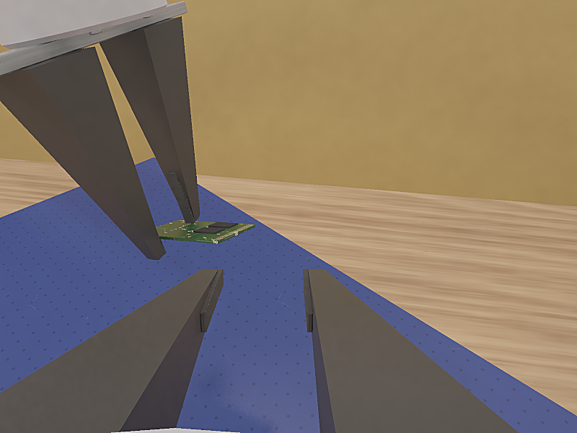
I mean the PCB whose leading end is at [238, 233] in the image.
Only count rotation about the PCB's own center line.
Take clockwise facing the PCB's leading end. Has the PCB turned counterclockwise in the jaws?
No
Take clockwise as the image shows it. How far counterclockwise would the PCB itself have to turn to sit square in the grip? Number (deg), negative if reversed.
22
